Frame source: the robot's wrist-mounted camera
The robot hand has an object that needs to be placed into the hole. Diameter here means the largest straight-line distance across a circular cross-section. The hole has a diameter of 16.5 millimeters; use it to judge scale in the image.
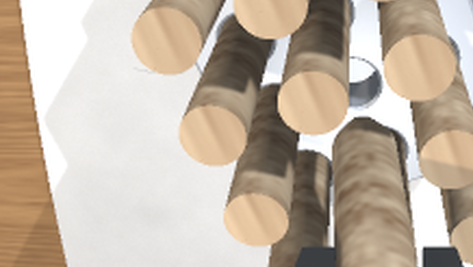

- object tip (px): (362, 130)
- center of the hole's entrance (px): (352, 84)
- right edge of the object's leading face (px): (379, 130)
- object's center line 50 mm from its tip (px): (374, 245)
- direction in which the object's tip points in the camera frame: [-0.06, -0.34, 0.94]
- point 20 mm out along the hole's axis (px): (352, 115)
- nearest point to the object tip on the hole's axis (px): (352, 145)
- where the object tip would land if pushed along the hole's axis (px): (361, 71)

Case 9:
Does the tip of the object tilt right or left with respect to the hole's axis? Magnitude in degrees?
left, 2°

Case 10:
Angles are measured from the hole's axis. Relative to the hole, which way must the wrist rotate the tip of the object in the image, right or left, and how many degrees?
Right, 2 degrees

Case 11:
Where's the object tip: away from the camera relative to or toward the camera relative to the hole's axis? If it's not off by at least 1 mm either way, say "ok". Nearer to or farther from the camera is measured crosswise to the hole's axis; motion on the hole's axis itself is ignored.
toward

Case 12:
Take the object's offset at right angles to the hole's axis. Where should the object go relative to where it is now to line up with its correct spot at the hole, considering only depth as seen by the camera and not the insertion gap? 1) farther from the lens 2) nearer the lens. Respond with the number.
1
